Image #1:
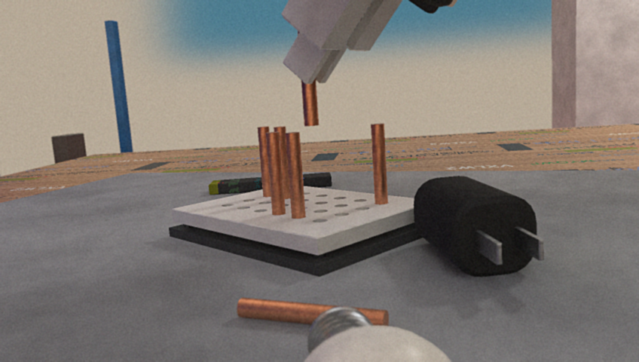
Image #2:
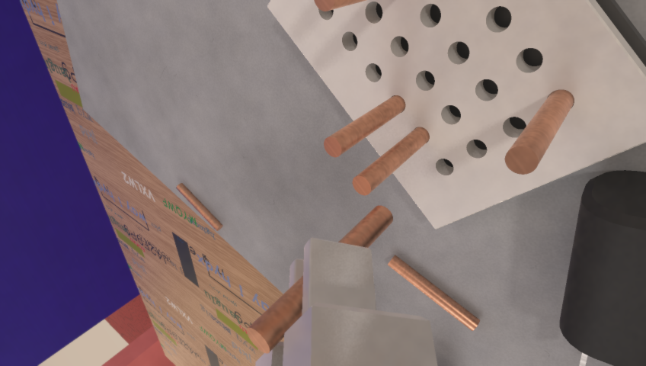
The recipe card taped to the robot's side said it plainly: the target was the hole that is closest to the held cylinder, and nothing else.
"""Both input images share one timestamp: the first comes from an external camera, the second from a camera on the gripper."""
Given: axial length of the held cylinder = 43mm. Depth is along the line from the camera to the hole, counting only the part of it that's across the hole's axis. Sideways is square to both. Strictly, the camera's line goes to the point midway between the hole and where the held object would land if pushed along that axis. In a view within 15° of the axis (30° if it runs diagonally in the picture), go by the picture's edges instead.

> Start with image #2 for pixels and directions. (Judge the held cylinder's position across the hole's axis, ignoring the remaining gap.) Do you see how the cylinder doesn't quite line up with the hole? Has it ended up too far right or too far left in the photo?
It's ended up too far left.
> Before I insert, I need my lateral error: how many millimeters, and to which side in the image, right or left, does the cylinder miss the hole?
2.9 mm, left
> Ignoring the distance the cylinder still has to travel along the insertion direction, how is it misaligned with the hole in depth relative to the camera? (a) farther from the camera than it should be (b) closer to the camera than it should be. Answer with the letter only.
b
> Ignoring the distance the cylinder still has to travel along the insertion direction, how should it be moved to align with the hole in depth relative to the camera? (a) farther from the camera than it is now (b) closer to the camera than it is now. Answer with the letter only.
a
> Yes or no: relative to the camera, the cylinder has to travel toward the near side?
No
